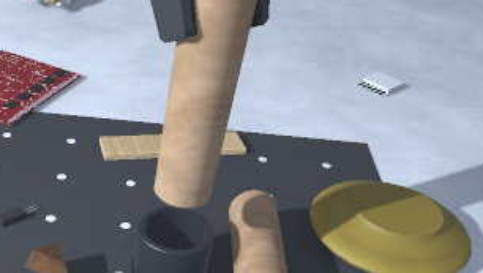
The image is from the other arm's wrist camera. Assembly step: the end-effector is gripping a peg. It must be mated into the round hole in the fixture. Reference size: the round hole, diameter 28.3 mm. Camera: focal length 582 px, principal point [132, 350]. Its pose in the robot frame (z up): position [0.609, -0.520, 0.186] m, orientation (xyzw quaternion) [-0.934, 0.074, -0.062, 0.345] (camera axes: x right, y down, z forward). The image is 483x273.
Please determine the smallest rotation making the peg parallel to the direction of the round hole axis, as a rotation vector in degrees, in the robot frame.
[1, -2, 0]
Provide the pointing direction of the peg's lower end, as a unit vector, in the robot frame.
[-0.04, -0.01, -1.00]
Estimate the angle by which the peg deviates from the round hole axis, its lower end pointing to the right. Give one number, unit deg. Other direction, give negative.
-2.1
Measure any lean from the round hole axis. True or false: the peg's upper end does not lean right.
false
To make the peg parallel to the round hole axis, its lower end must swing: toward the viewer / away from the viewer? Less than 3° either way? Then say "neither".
neither
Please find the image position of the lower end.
[181, 195]
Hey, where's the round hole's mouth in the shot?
[175, 228]
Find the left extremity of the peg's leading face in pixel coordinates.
[158, 191]
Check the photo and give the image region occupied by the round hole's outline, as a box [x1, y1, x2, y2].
[144, 209, 207, 249]
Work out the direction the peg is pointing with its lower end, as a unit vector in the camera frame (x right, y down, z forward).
[-0.11, 0.67, 0.74]
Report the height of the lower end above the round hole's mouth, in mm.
17.5
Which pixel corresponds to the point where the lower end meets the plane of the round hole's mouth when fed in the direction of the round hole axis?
[176, 228]
